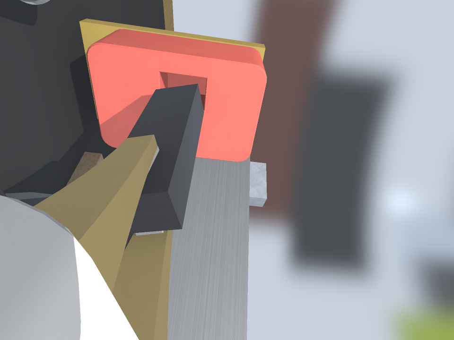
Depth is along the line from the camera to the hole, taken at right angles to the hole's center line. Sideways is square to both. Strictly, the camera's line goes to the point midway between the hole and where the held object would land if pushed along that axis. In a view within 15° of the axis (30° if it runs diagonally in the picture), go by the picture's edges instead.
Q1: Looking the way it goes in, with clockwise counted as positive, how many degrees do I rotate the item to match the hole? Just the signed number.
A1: +16
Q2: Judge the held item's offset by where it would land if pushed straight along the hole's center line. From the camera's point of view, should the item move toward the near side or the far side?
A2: Toward the near side.
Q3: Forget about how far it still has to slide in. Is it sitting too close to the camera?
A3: No
